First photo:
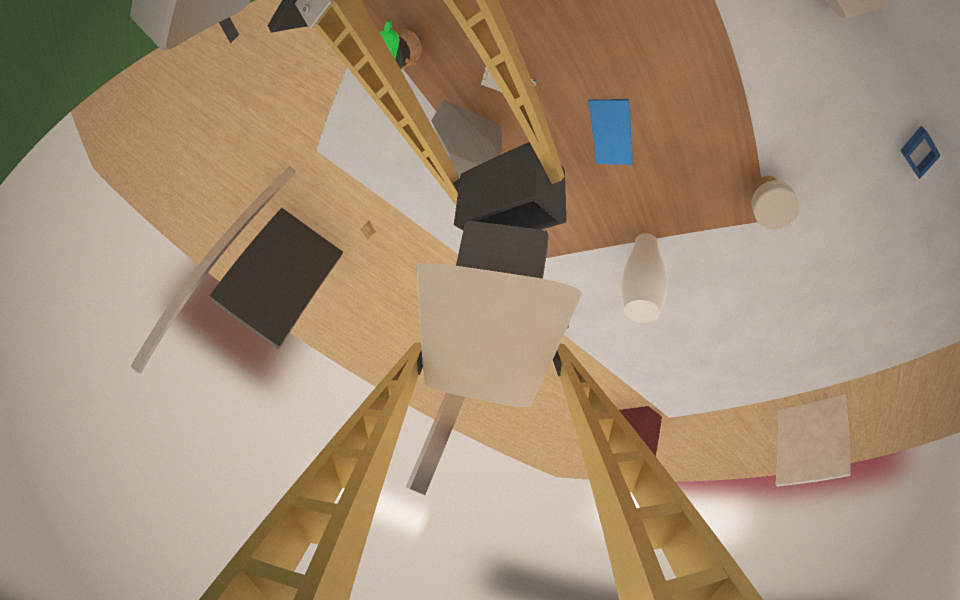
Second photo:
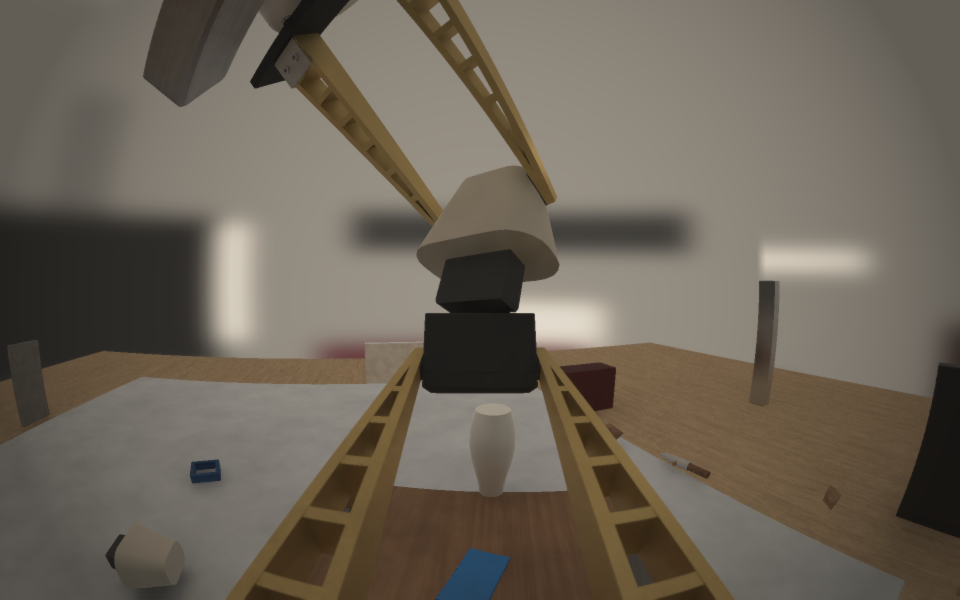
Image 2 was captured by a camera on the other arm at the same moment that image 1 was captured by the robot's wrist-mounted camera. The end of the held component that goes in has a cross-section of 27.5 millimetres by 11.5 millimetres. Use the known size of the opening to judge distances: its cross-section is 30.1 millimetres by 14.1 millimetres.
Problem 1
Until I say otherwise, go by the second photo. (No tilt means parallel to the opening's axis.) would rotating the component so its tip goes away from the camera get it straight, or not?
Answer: yes

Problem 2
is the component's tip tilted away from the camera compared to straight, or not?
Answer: no

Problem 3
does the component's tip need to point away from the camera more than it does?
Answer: yes

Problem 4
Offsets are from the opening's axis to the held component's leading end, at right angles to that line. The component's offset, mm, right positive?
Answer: -2 mm

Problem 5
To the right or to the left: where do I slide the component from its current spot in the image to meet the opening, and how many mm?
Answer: To the right, 2 mm

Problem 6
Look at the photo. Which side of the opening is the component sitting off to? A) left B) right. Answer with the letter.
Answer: A

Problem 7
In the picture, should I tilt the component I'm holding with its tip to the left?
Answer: No

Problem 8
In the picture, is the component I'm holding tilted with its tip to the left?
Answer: Yes

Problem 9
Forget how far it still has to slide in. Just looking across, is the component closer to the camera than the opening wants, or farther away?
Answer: closer

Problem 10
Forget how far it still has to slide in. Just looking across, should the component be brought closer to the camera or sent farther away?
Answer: farther away
